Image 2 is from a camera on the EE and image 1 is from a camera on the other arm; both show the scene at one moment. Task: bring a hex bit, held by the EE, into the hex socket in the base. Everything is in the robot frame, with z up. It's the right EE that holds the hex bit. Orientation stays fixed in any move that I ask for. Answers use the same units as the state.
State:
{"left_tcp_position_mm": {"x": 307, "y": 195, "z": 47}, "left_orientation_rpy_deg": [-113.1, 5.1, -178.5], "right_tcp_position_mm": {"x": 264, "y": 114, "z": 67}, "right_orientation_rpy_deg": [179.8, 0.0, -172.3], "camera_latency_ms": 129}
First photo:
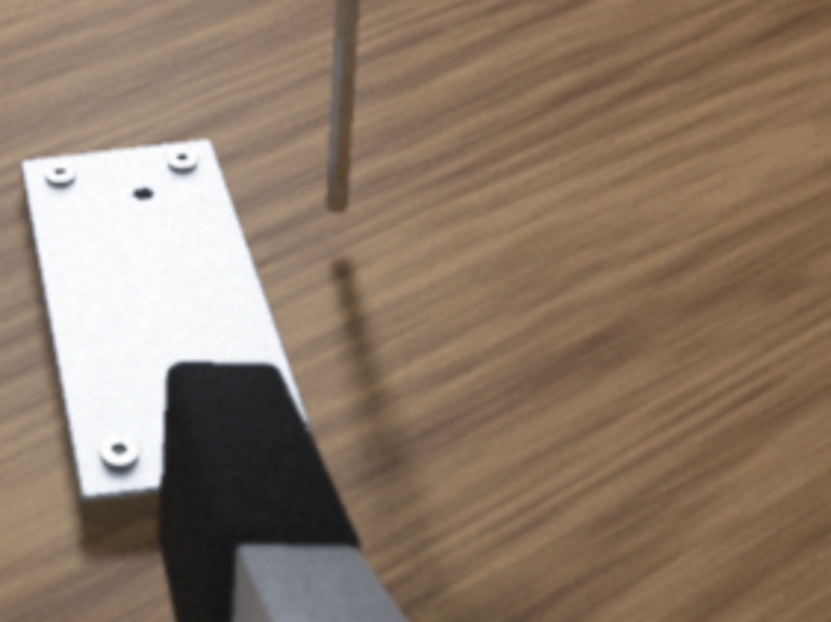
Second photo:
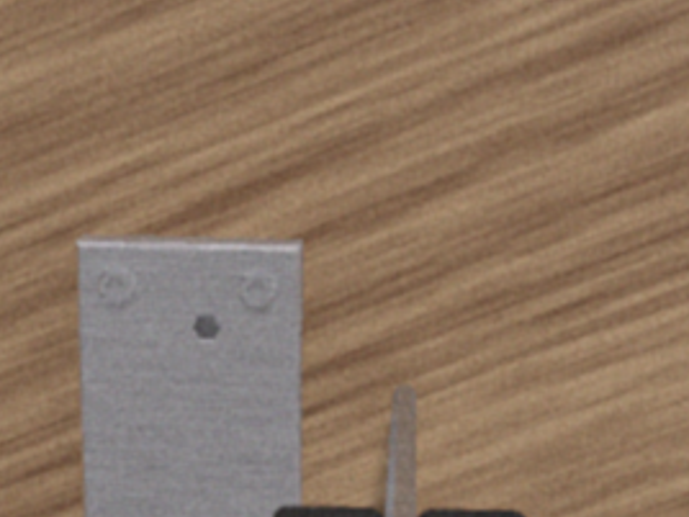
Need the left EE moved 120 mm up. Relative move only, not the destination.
{"x": 0, "y": 0, "z": 120}
